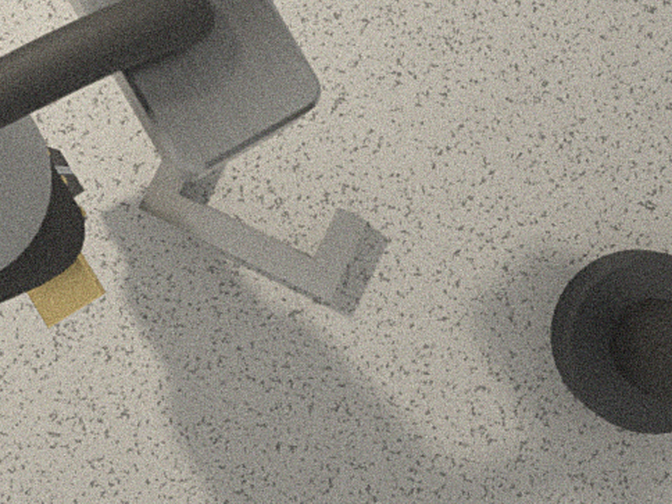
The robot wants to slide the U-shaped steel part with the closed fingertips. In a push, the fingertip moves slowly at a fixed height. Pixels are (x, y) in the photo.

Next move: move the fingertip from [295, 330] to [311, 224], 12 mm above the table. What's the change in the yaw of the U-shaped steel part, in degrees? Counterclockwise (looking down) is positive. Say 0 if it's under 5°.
34
